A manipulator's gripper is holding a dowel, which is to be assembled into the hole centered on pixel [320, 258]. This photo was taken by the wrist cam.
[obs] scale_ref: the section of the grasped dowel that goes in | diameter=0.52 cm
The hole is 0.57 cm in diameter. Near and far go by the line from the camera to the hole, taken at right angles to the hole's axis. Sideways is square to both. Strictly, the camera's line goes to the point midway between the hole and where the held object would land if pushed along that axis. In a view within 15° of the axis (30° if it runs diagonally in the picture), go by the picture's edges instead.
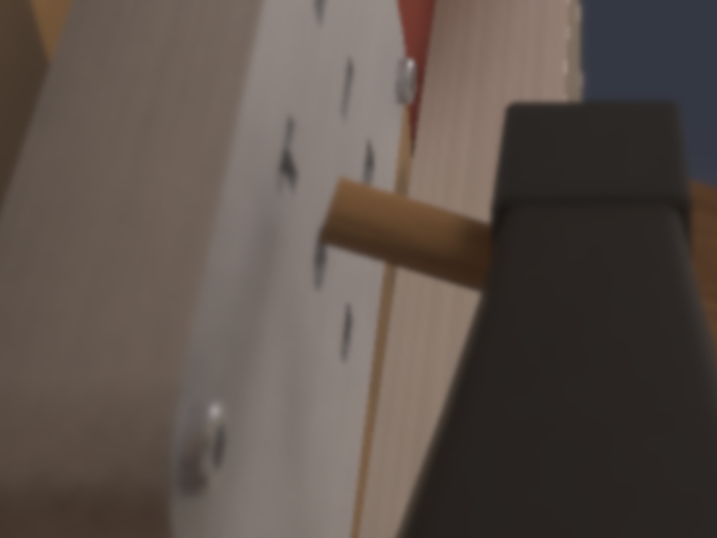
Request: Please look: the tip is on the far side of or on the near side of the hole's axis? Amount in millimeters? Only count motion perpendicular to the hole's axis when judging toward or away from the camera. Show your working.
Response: Tip at [328, 208], hole at [320, 258]
Gap along the axis ≈ 3.5 mm
Pushed straight in, it lands at [285, 208]
Its miss has a component of 38.9 px to the near side
Scale that way ≈ 2.47 px/mm
Offset = 38.9 / 2.47 = 15.7 mm
Final answer: Near side, 15.7 mm

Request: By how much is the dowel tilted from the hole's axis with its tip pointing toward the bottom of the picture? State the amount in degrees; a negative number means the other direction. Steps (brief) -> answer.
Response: Tip at [328, 208]
30 mm back along its center line: [675, 317]
If it were straight, that would be at [698, 207]
The difference has a component of 111.2 px toward the bottom of the picture
At about 13.14 px/mm, that's 111.2 / 13.14 = 8.5 mm
Its back end leans asin(8.5 / 30) = 16° that way, so its tip points toward the top of the picture
Final answer: -16

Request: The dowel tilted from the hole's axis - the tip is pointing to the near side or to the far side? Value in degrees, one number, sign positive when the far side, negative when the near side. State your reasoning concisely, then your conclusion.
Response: If it were straight, the dowel would be seen about 79° from end-on
It's seen about 89° from end-on
Its back end leans 89 - 79 = 10° to the far side, so its tip points to the near side
Final answer: -10
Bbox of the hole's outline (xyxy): [313, 225, 326, 292]
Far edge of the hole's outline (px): [326, 258]
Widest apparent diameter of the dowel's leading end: 70 px
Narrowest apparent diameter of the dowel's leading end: 1 px
